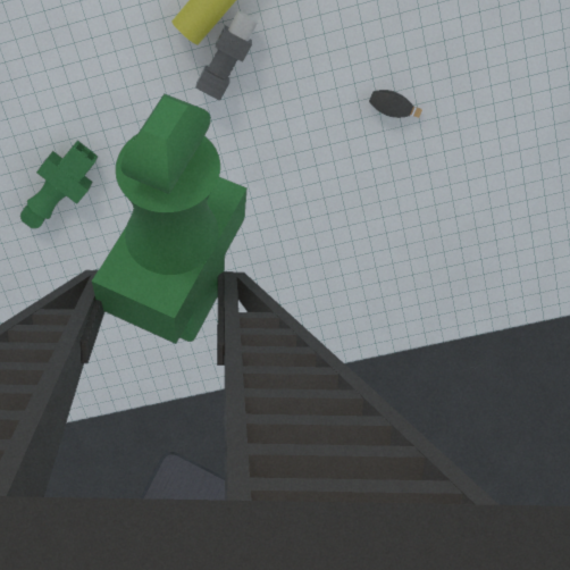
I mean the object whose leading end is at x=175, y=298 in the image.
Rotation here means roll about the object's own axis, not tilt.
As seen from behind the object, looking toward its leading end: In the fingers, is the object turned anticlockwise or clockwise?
clockwise
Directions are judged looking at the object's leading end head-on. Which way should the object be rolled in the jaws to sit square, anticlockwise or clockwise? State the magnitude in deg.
clockwise, 25°
